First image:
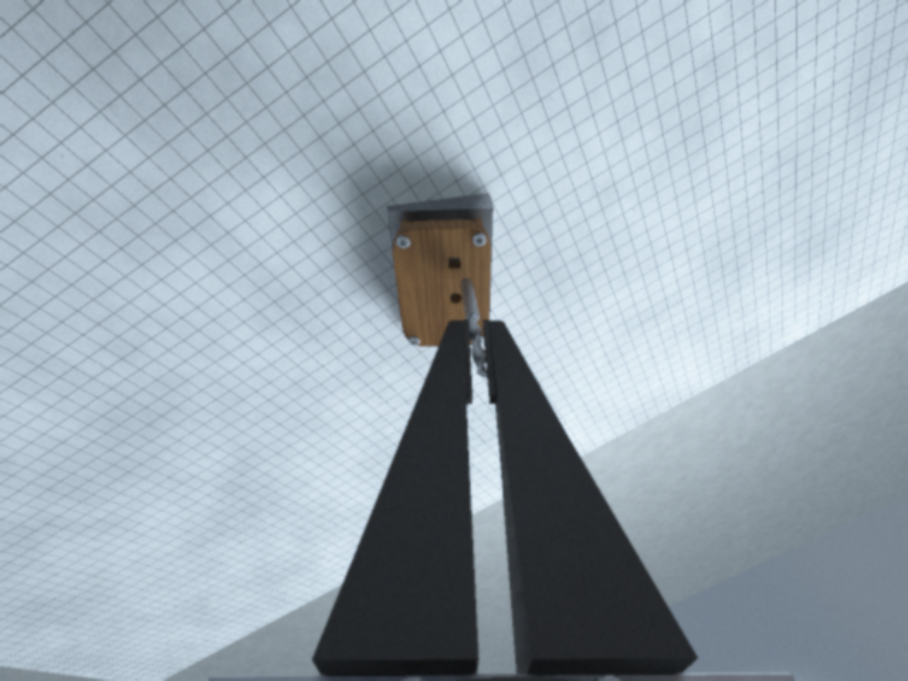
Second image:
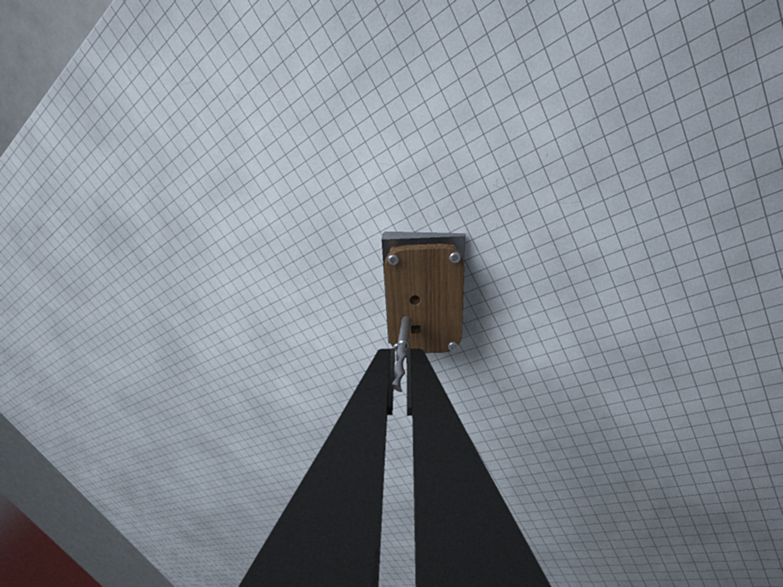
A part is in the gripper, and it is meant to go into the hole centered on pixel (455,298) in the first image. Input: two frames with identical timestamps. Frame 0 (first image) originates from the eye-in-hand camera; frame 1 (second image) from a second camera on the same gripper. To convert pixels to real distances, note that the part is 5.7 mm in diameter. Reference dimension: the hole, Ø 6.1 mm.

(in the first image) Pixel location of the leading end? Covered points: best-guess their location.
[466, 282]
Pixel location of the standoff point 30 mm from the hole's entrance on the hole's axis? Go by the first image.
[456, 338]
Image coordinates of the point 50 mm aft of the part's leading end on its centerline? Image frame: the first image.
[479, 354]
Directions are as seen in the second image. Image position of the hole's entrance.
[415, 300]
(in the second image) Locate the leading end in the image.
[406, 320]
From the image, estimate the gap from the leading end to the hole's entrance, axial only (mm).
3.1 mm
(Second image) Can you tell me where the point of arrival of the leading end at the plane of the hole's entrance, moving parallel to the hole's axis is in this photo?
[406, 317]
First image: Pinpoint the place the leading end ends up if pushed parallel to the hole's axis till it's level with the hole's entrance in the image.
[465, 278]
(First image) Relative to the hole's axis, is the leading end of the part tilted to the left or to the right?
Left
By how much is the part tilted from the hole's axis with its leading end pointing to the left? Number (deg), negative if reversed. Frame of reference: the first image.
+4
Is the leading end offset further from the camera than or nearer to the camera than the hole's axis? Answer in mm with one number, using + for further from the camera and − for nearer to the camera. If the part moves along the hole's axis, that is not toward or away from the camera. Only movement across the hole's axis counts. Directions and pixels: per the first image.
-11.0
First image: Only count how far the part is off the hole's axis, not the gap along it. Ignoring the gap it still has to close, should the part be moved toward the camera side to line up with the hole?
No
